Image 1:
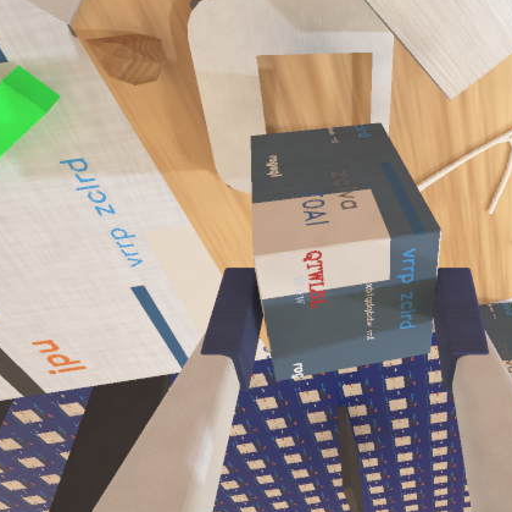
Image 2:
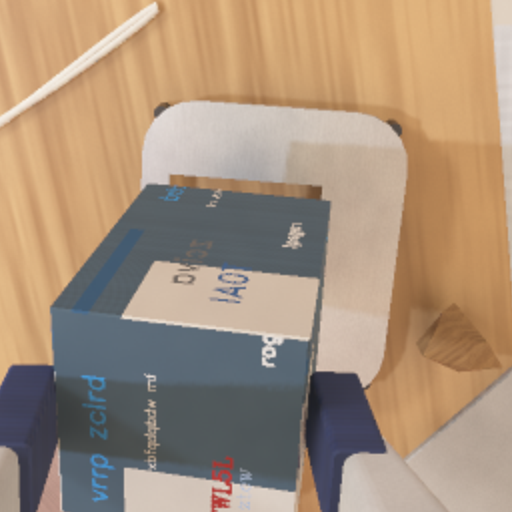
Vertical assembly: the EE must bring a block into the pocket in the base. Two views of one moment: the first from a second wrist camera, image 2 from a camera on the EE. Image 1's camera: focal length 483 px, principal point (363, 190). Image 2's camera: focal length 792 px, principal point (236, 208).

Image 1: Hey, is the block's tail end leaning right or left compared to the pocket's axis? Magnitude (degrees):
6° right

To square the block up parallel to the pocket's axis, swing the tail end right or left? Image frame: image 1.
left

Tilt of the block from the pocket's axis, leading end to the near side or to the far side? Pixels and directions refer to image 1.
far side

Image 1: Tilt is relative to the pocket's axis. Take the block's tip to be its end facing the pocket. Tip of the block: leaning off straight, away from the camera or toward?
Away

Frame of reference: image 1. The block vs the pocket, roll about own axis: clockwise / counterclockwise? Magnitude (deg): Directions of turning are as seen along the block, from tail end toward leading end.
1° counterclockwise

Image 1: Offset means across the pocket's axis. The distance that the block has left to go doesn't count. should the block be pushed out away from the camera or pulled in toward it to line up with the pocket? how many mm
pulled in toward the camera, 10.5 mm

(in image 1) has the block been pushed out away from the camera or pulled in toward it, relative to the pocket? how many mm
pushed out away from the camera, 10.5 mm

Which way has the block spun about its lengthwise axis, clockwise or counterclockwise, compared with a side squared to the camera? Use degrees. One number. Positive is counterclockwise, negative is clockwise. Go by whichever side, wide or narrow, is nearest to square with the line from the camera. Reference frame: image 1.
-8
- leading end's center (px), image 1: (321, 184)
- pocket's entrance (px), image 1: (317, 105)
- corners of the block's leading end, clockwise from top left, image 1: (250, 135), (380, 122), (380, 225), (267, 240)
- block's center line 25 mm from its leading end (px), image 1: (329, 218)
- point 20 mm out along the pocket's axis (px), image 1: (318, 127)
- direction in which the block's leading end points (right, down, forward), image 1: [-0.20, -0.53, 0.83]
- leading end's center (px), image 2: (234, 274)
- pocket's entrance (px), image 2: (240, 252)
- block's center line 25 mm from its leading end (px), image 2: (218, 317)
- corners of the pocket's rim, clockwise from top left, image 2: (169, 174), (322, 186), (308, 328), (163, 315)
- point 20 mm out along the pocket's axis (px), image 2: (237, 273)
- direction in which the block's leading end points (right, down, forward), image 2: [0.16, -0.36, 0.92]
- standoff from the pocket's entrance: 48.9 mm
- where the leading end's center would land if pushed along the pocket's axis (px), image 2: (243, 224)
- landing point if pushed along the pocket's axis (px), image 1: (317, 124)

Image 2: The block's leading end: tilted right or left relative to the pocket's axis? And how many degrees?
5° right
